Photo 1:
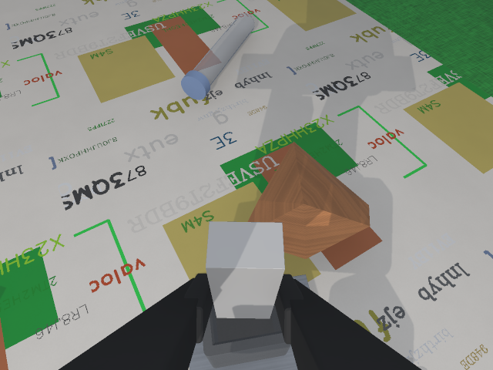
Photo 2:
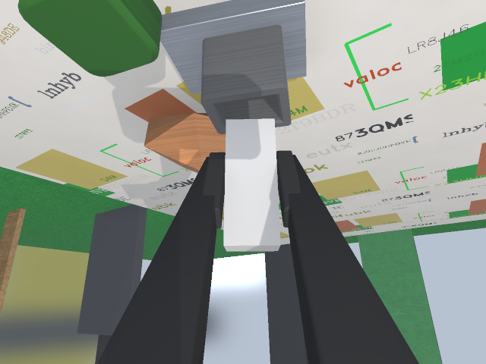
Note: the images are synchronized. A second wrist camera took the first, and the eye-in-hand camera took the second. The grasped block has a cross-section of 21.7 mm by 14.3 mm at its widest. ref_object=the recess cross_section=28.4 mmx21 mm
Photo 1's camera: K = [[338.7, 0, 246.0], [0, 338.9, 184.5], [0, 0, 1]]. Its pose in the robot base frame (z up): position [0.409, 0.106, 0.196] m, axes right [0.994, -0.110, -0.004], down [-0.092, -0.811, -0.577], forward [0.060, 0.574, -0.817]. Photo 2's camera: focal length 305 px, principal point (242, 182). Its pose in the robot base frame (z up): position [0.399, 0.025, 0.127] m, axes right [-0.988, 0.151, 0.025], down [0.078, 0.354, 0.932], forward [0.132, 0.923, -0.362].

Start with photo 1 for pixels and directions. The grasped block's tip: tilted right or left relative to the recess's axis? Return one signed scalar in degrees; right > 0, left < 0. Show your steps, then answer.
Tip at (243, 300)
50 mm back along its center line: (245, 252)
If it were straight, that would be at (241, 251)
The difference has a component of 3.5 px right
At about 3.33 px/mm, that's 3.5 / 3.33 = 1.1 mm
Its tail end leans asin(1.1 / 50) = 1° that way, so its tip points left
Final answer: -1
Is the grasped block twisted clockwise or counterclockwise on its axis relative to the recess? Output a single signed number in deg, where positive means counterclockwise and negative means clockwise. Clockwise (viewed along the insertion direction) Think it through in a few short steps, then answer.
Across its tip, its midline runs from (217, 300) to (269, 301)
Matched to the recess, that would run from (217, 304) to (268, 296)
So it's rolled about 10° clockwise
Final answer: -10
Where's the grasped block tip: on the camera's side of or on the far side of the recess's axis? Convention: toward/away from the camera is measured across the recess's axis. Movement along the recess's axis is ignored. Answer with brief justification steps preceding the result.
Photo 1: tip at (243, 300), recess at (244, 310)
Photo 2: tip at (250, 127), recess at (248, 113)
Let g be the gap along the axis, d the offset away from photo 1's camera, and s the offset to the right in photo 1
s ≈ -0.4 mm
In photo 1 it looks 3.9 mm out along the axis: 0.26 g + 0.97 d = 3.9
In photo 2 it looks 6.4 mm out along the axis: 0.83 g + 0.56 d + 0.02 s = 6.4
Solving: g = 6.1 mm, d = 2.4 mm
Final answer: Far side
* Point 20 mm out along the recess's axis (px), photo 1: (244, 296)
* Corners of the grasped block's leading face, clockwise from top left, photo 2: (226, 119), (274, 118), (272, 134), (228, 135)
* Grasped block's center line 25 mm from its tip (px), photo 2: (251, 176)
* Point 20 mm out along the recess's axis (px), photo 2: (250, 151)
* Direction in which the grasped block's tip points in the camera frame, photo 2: [0.00, -0.93, 0.37]
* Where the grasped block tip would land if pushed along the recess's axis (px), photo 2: (250, 116)
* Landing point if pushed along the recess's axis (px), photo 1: (243, 304)
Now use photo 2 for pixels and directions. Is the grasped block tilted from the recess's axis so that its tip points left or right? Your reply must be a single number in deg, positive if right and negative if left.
1
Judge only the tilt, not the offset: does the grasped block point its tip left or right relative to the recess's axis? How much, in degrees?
1° right
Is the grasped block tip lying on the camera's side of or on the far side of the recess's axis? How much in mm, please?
2.4 mm to the far side
